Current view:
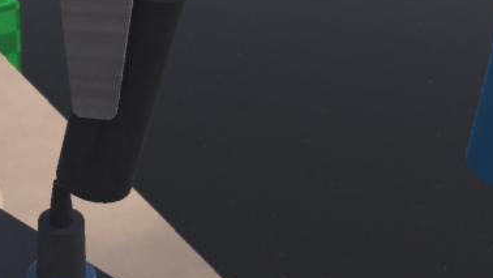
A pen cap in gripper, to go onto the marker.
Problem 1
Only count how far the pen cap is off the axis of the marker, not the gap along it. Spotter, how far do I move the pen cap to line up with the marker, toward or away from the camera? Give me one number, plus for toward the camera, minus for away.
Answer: -9 mm
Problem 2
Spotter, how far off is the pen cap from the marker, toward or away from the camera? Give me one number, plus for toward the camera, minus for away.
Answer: +9 mm
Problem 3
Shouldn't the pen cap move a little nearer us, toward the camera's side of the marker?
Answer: No
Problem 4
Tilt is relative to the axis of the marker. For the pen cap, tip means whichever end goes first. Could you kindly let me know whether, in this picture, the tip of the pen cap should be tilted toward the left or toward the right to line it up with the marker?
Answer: The tip should be tilted toward the right.
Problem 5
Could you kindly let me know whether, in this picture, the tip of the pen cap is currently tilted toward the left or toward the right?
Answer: The tip is tilted toward the left.
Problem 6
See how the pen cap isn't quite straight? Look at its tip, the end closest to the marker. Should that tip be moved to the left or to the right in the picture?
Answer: Right
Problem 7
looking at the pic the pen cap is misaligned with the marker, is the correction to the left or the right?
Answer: to the left
